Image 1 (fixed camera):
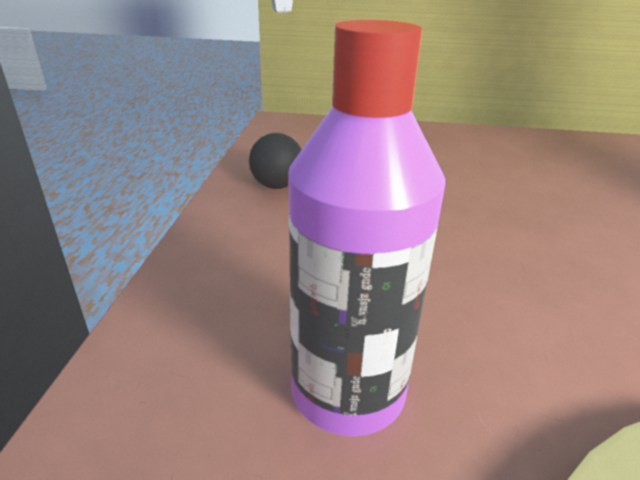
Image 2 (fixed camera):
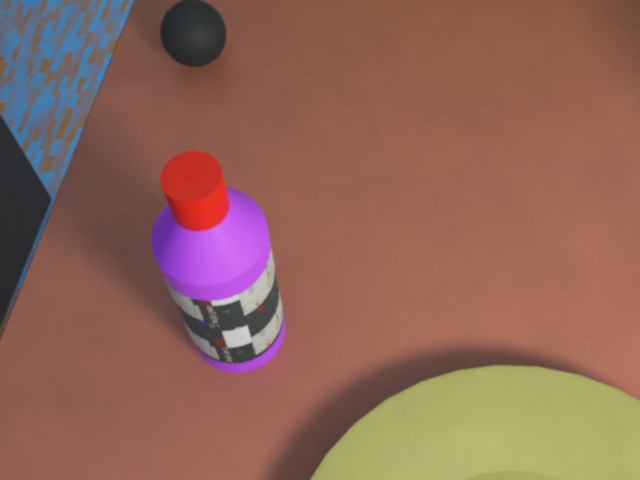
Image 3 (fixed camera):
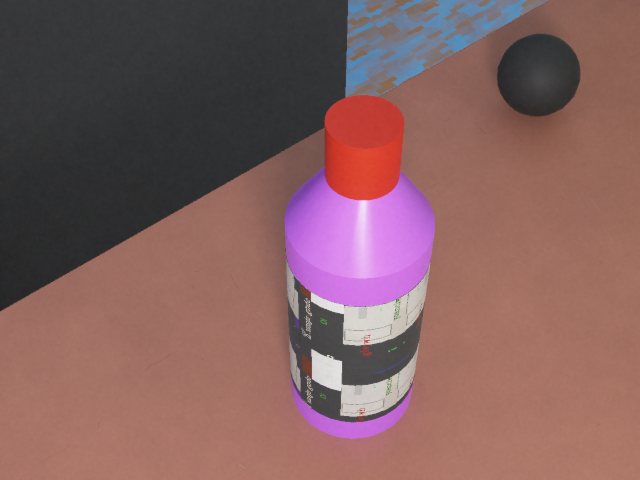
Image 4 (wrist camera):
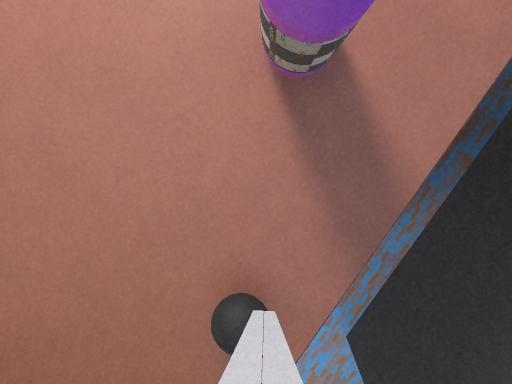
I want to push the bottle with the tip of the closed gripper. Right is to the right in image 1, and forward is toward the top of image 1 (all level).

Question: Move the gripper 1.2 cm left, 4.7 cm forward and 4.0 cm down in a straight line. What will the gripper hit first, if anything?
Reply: Nothing
